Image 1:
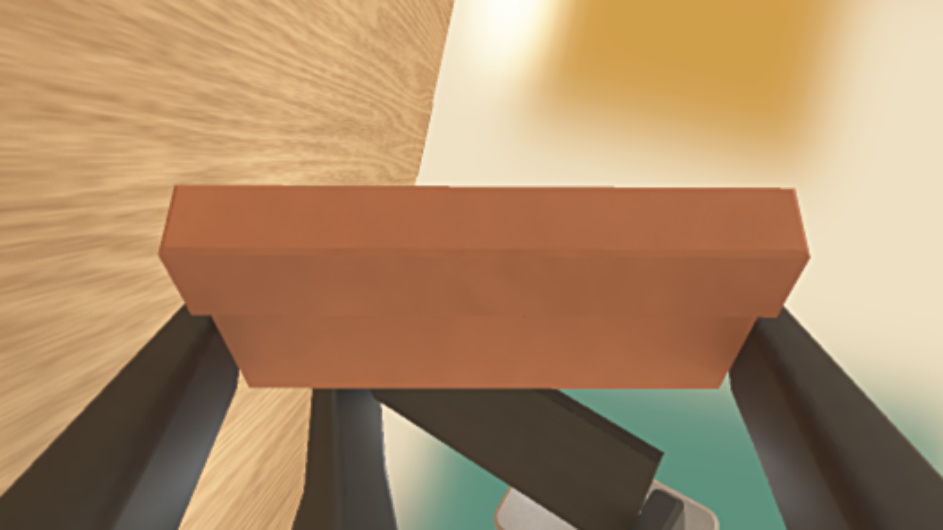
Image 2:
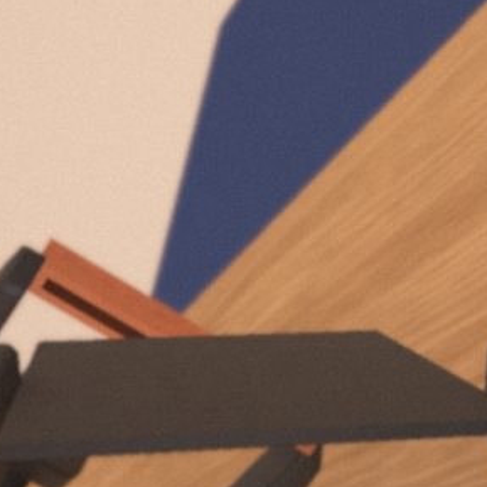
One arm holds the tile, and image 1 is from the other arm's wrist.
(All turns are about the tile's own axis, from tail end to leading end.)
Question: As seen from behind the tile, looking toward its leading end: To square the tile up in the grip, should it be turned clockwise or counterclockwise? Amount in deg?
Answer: 0.0 deg
